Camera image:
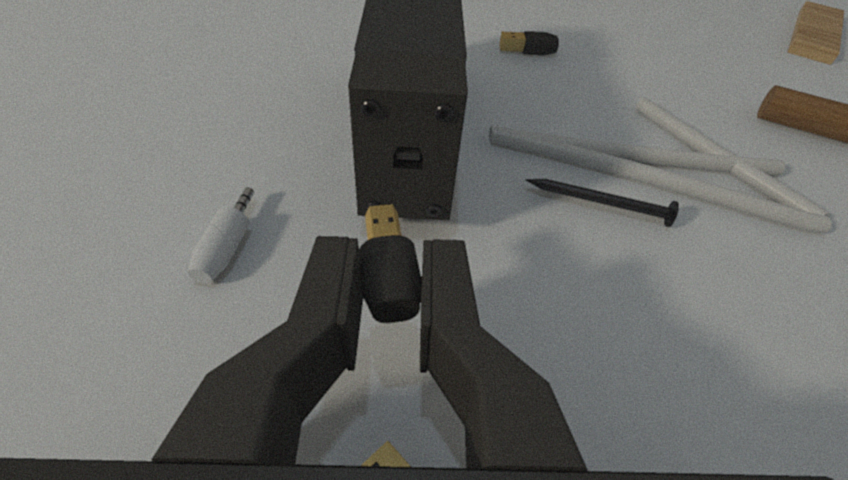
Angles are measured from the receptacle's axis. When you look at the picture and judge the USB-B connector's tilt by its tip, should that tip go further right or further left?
The tip should go further right.

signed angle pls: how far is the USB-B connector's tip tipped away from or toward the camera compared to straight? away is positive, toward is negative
+5°

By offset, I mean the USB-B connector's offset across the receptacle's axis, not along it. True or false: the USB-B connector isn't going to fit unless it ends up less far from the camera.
True

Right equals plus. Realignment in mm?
5.7 mm
